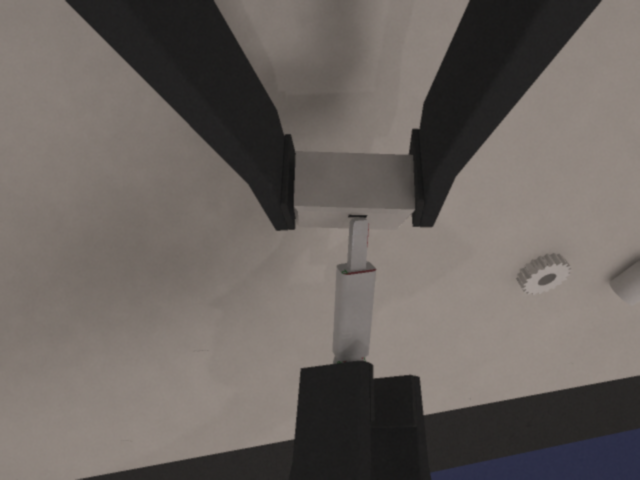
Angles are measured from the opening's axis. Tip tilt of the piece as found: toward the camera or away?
As found, the tip is tilted 34° toward the camera.
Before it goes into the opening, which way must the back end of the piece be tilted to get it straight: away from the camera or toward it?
The back end must be tilted 34° toward the camera.
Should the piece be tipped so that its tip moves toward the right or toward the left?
Its tip should move toward the left.
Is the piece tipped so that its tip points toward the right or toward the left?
Its tip points toward the right.
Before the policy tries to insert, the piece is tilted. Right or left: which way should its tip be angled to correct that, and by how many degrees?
Left, 3 degrees
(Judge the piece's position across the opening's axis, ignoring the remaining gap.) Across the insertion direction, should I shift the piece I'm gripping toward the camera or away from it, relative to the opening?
I should shift it away from the camera.
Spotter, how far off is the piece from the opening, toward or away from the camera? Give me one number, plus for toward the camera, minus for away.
+5 mm
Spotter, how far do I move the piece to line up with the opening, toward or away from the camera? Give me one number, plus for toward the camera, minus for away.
-5 mm
